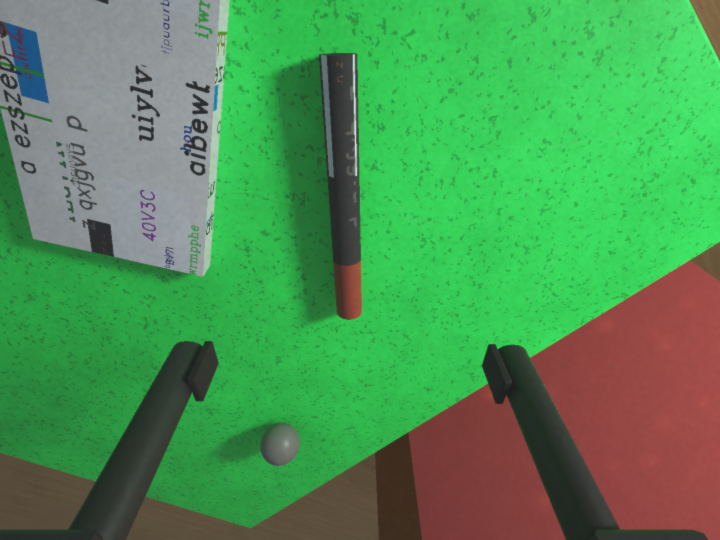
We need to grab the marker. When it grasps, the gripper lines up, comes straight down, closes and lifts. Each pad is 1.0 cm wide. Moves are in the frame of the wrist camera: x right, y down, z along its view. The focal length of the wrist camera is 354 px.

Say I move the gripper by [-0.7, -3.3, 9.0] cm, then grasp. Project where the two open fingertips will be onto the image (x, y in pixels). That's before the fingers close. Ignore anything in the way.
[268, 257] and [418, 260]

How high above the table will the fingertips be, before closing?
0.8 cm

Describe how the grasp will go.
It's held firmly, and lifts cleanly.

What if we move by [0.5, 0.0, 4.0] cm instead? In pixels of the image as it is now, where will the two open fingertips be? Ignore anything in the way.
[265, 330] and [463, 332]

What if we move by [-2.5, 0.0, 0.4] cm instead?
[146, 348] and [406, 351]

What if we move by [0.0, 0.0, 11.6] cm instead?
[289, 310] and [421, 311]

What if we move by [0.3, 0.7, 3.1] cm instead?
[255, 349] and [465, 351]

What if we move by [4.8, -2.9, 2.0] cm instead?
[365, 261] and [592, 264]

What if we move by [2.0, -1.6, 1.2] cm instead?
[285, 298] and [527, 301]

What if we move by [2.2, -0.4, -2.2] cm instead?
[265, 354] and [596, 357]
